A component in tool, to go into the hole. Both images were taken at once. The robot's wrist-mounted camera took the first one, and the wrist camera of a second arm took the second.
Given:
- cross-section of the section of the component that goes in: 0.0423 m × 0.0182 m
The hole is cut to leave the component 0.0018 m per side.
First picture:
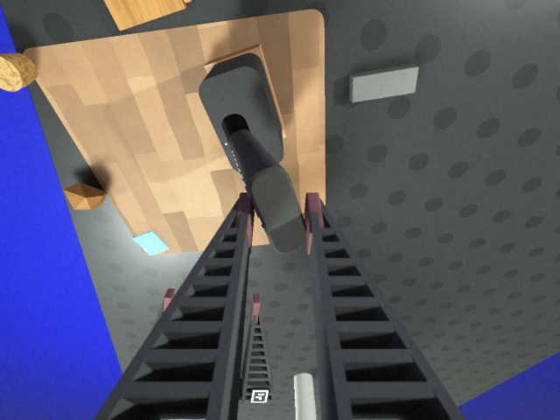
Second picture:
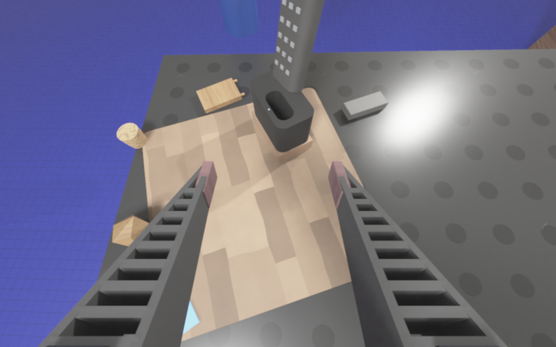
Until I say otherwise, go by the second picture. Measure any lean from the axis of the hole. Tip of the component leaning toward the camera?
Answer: Yes
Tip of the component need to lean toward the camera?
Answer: No
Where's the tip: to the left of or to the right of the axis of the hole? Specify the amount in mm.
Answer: Right, 8.5 mm
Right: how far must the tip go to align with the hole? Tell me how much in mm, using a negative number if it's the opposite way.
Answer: -8.5
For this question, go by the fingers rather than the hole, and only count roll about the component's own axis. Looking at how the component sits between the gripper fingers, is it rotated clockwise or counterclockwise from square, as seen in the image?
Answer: Counterclockwise
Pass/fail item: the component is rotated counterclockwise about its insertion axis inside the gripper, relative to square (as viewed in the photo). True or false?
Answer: True
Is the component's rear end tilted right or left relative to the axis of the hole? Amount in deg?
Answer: Right, 8.3°
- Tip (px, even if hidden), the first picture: x=247, y=156
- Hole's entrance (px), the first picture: x=240, y=139
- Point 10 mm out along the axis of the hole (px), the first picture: x=239, y=144
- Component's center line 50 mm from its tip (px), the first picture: x=257, y=173
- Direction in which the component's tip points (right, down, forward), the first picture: [-0.23, -0.41, 0.89]
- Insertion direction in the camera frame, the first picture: [-0.02, -0.63, 0.77]
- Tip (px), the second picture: x=287, y=82
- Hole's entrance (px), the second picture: x=279, y=105
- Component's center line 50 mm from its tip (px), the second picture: x=296, y=27
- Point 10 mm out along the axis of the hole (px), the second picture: x=279, y=99
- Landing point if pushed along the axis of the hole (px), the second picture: x=286, y=103
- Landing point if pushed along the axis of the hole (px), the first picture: x=250, y=139
